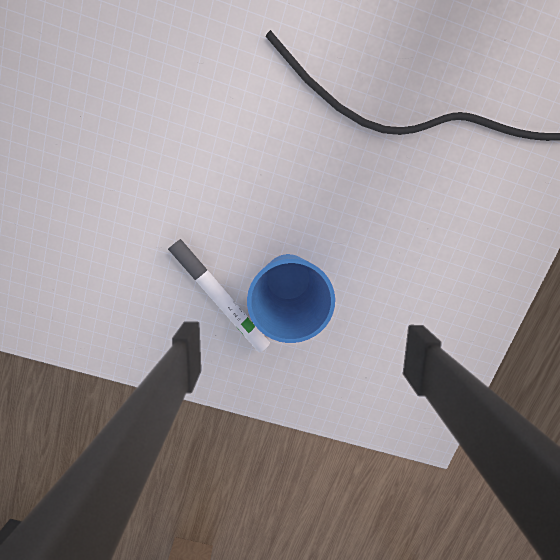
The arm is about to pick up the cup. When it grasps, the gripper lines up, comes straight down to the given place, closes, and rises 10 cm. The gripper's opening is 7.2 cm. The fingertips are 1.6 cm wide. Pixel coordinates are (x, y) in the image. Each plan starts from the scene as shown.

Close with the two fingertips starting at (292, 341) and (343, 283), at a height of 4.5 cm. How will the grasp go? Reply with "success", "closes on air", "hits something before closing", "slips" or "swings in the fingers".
slips

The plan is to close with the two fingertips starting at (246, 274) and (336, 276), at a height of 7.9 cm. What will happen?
It's held firmly, and lifts cleanly.

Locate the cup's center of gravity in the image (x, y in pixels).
(289, 287)
